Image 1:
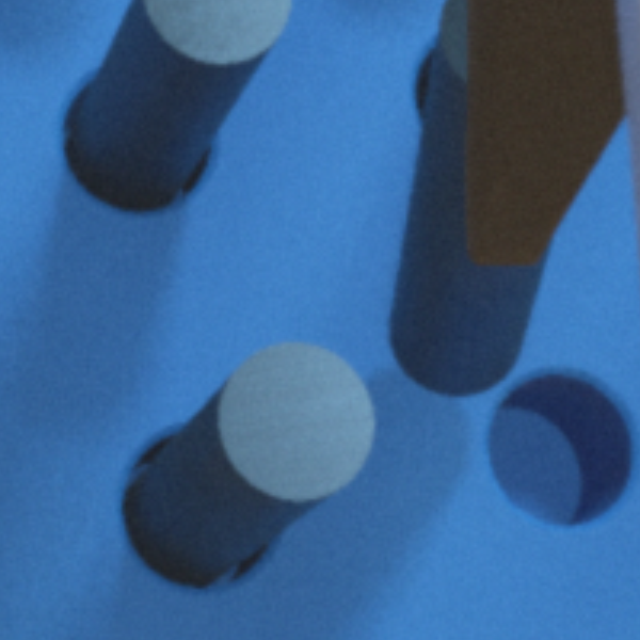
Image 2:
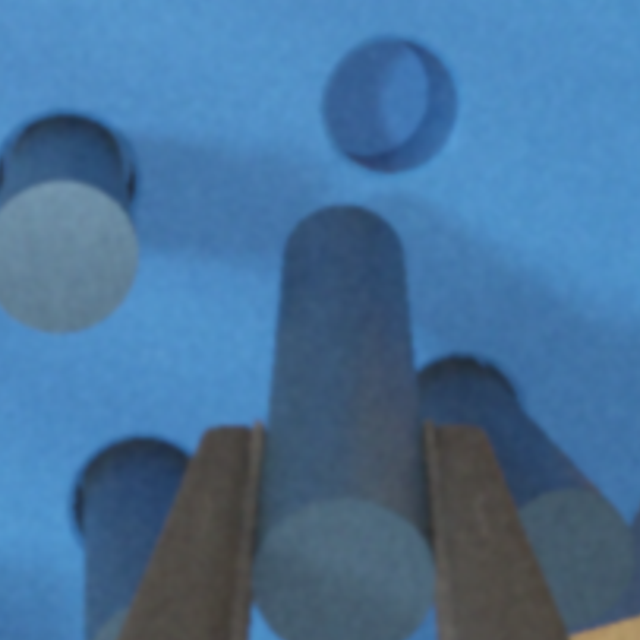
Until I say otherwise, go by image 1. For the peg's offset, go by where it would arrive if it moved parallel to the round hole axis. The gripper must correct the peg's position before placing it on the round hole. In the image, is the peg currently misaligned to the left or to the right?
To the left
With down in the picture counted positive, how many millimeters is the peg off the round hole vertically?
-8.1 mm
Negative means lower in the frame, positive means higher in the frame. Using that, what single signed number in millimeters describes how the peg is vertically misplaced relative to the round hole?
+8.1 mm
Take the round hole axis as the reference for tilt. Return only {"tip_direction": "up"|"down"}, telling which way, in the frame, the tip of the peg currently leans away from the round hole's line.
{"tip_direction": "down"}
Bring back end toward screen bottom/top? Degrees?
Toward screen bottom, 9°
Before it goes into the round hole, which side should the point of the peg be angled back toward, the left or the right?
It should be angled back toward the left.
